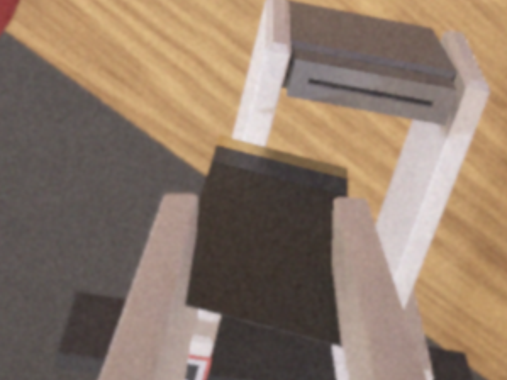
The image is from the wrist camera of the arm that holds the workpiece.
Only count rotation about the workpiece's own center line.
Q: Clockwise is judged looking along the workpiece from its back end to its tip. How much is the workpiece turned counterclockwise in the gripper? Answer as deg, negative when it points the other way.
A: -12
